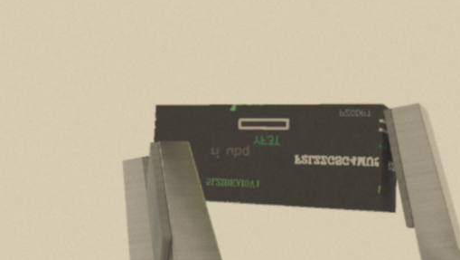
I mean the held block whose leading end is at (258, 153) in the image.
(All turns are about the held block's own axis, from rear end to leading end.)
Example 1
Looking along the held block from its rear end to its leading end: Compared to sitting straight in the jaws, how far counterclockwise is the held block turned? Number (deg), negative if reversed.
12

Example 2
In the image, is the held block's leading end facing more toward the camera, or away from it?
Toward
